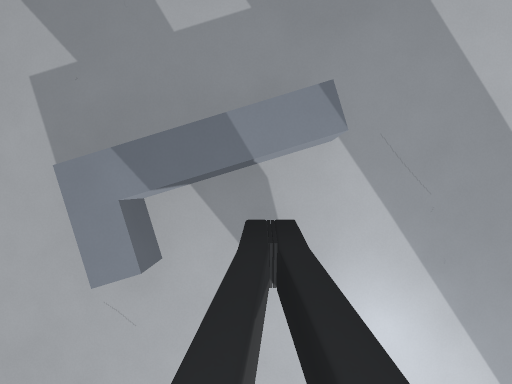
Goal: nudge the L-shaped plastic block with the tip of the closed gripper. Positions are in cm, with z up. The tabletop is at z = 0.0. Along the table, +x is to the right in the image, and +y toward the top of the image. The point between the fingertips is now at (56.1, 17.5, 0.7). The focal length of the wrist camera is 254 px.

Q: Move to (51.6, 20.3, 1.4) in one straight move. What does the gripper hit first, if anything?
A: The L-shaped plastic block

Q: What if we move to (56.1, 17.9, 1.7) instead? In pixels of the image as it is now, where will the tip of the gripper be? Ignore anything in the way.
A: (273, 235)

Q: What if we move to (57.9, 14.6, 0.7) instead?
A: (309, 302)

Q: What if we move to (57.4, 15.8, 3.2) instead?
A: (311, 302)
